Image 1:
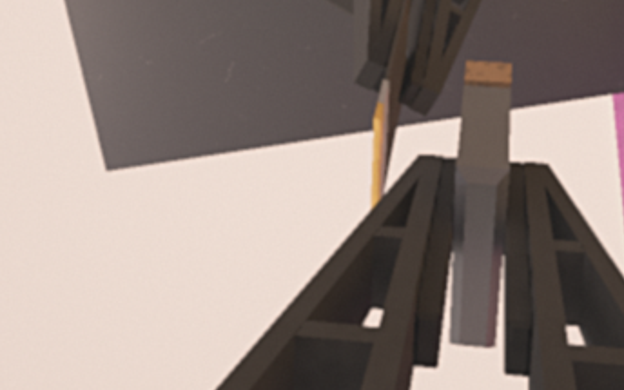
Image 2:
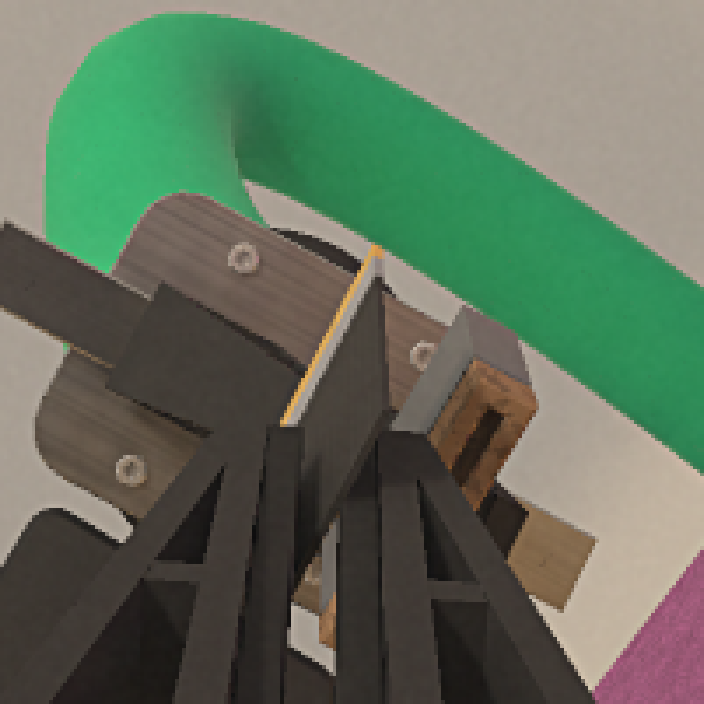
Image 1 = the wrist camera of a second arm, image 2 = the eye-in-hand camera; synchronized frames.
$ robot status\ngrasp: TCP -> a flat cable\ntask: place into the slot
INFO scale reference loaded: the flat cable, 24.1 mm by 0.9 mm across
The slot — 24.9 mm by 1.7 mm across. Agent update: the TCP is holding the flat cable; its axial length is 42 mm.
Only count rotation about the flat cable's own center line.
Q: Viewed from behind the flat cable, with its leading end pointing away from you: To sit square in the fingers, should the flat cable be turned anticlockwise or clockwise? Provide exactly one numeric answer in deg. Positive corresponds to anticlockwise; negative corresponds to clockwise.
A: 24
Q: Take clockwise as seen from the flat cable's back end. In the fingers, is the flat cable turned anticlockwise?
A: No
